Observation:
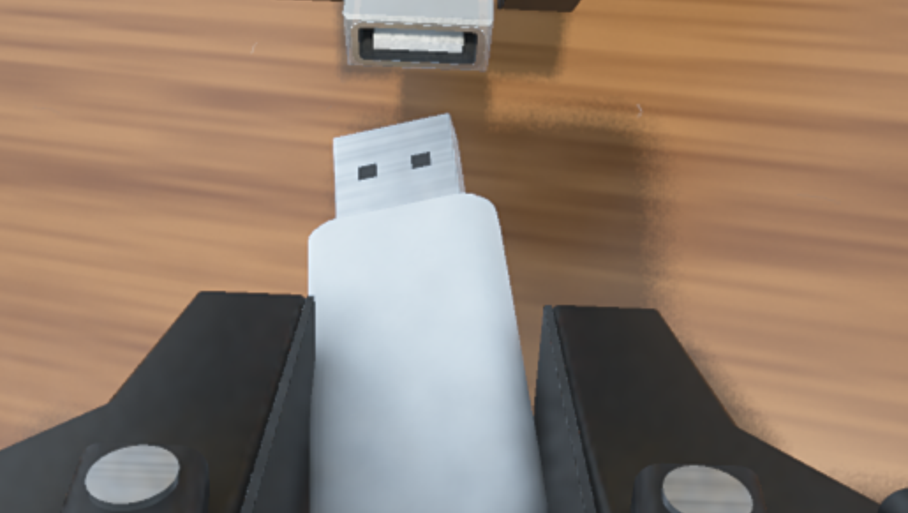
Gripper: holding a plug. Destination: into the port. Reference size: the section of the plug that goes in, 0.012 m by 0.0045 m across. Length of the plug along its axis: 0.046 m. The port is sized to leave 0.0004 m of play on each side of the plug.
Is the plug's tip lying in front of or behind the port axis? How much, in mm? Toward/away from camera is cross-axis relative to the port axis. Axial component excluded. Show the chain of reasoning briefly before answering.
Tip at [396, 139], port at [417, 46]
Gap along the axis ≈ 11.5 mm
Pushed straight in, it lands at [402, 53]
Its miss has a component of 8.5 px away from the viewer
Scale that way ≈ 6.21 px/mm
Offset = 8.5 / 6.21 = 1.4 mm
So: 1.4 mm behind
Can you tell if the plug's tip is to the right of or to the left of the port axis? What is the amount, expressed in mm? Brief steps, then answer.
Tip at [396, 139], port at [417, 46]
Gap along the axis ≈ 11.5 mm
Pushed straight in, it lands at [402, 53]
Its miss has a component of 15.1 px to the left
Scale that way ≈ 9.28 px/mm
Offset = 15.1 / 9.28 = 1.6 mm
So: 1.6 mm left
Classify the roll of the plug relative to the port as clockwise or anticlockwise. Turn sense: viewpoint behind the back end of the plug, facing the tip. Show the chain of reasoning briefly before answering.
Across its tip, its midline runs from [339, 151] to [453, 126]
Matched to the port, that would run from [336, 142] to [454, 136]
So it's rolled about 13° anticlockwise
So: Anticlockwise
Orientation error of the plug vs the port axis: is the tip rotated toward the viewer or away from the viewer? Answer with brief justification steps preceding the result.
If it were straight, the plug would be seen about 54° from end-on
It's seen about 46° from end-on
Its back end leans 54 - 46 = 8° toward the viewer, so its tip points away from the viewer
So: Away
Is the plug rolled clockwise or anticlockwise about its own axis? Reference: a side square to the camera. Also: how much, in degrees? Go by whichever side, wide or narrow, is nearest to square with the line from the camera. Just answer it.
11° anticlockwise
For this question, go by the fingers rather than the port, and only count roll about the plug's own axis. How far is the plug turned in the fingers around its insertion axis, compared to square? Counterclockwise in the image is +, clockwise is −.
14°
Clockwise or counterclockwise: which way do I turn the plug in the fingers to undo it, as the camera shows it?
clockwise
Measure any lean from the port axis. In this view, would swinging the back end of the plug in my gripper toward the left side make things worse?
No
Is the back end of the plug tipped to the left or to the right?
right
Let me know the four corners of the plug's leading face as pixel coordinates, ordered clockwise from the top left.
[332, 136], [449, 111], [457, 141], [345, 165]
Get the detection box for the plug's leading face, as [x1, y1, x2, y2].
[332, 111, 457, 165]
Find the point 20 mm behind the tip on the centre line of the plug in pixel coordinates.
[410, 302]
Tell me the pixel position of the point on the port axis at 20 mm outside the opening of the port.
[408, 204]
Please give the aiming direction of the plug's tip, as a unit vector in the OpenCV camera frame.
[-0.10, -0.77, 0.63]
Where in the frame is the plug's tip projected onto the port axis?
[412, 132]
